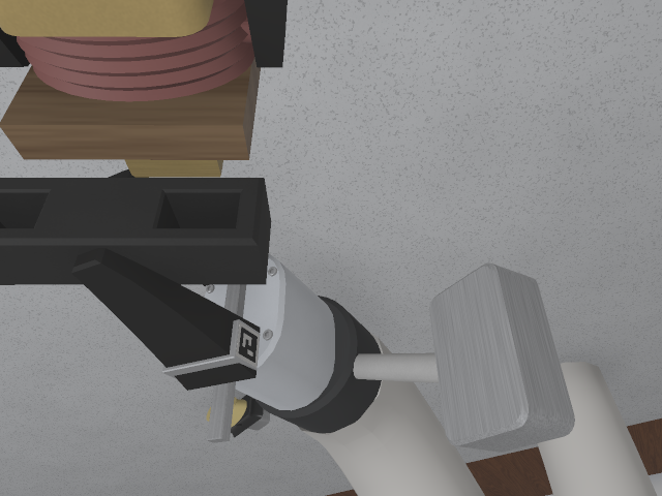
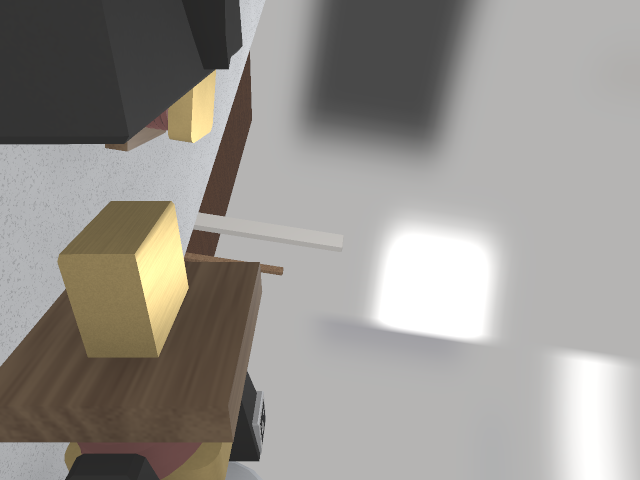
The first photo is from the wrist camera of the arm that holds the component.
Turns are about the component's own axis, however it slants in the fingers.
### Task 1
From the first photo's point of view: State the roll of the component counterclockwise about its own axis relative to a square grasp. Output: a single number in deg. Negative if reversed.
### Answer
0

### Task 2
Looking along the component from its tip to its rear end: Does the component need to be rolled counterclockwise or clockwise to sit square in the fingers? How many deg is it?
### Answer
0°
